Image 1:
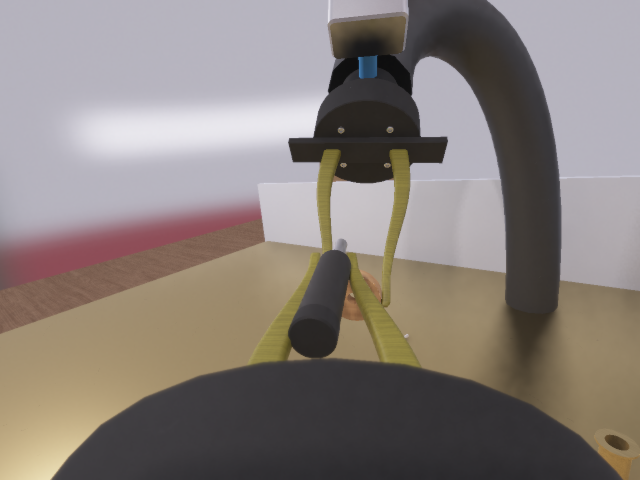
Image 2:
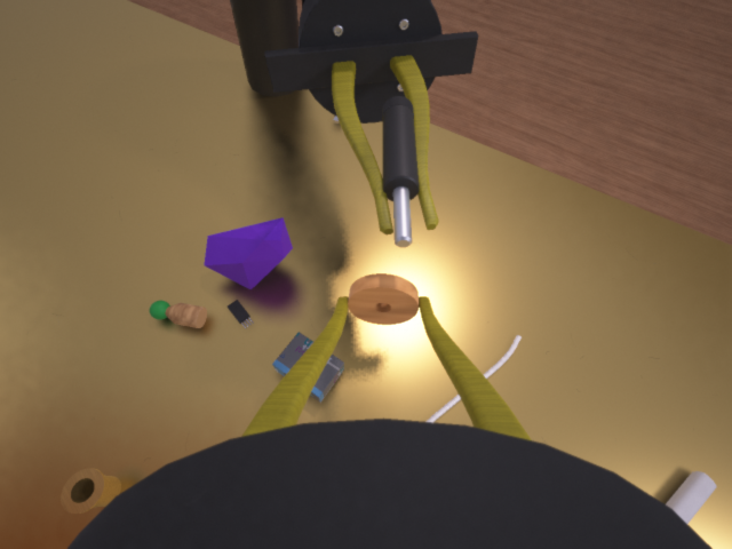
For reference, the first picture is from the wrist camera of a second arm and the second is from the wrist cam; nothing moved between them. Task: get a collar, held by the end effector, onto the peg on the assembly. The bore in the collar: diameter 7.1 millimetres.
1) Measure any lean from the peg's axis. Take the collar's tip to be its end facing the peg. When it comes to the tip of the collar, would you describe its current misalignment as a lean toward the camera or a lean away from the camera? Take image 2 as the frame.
Away

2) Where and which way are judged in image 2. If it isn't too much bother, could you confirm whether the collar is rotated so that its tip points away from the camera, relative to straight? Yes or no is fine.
Yes

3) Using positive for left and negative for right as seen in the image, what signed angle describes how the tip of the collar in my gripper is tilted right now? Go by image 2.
-3°

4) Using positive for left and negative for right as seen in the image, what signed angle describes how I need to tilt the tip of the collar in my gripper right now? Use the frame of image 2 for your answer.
3°

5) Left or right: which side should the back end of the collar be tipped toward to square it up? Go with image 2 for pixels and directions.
Right

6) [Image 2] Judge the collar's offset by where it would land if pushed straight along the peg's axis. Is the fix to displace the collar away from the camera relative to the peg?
No

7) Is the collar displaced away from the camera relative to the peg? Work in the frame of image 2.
Yes

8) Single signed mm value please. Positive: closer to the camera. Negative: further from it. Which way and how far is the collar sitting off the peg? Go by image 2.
-31

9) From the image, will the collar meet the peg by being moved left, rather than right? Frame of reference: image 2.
No
